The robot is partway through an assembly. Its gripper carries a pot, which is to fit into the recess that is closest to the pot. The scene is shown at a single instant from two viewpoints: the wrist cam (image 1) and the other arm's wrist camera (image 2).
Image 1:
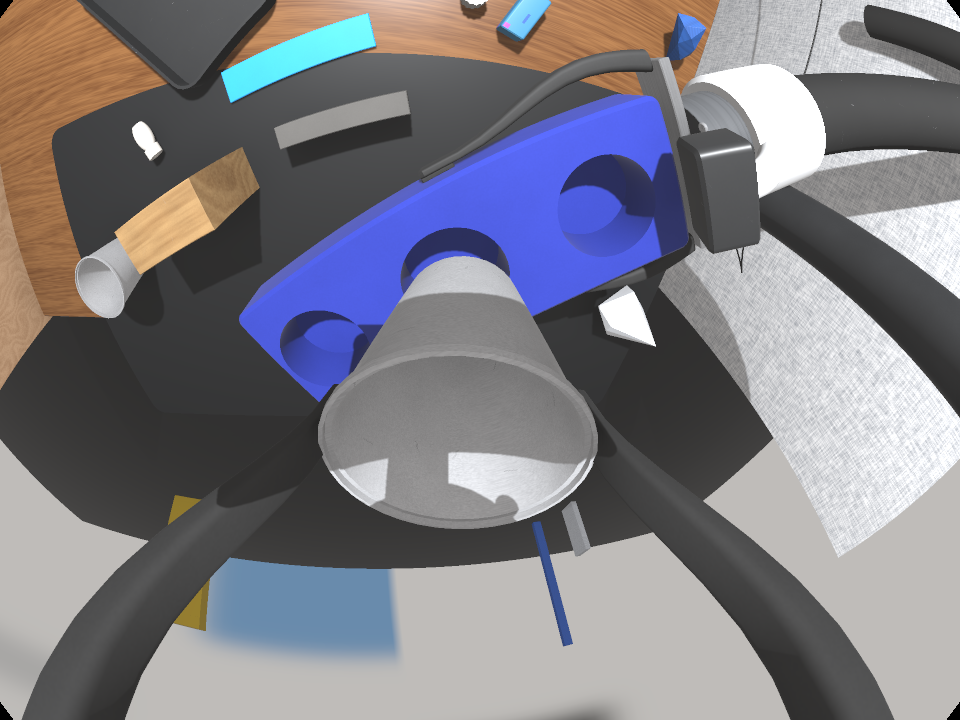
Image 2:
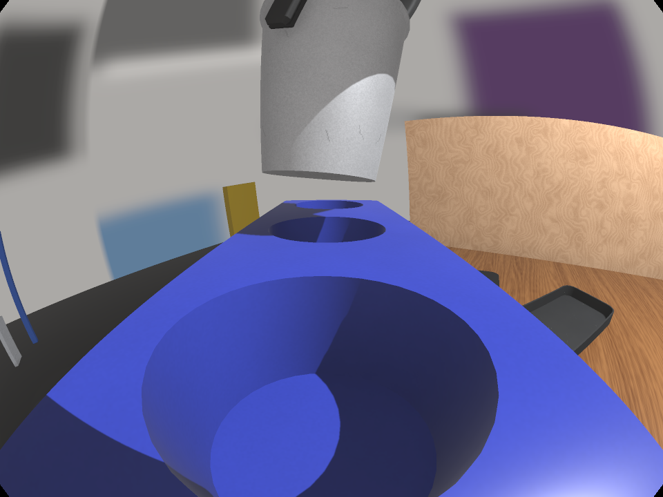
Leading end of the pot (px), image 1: (462, 309)
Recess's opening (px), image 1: (455, 279)
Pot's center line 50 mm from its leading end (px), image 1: (458, 405)
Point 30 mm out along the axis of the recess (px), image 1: (462, 319)
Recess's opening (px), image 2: (327, 226)
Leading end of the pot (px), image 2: (318, 176)
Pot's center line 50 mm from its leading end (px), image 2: (330, 58)
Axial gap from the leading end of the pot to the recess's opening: 19.3 mm
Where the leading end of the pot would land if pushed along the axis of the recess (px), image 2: (319, 226)
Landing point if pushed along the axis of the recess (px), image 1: (458, 285)
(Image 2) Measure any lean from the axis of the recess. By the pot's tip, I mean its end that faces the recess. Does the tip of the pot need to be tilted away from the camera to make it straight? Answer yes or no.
yes
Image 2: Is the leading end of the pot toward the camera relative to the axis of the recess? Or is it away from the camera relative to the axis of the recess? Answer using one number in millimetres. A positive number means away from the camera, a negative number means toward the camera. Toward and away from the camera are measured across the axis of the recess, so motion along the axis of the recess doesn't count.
+0.4
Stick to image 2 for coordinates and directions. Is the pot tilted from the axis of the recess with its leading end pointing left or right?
Left
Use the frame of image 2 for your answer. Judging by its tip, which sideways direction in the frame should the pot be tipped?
Right
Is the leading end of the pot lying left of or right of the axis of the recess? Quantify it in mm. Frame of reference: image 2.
Left, 3.0 mm
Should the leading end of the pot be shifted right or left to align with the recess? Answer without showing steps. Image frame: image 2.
Right
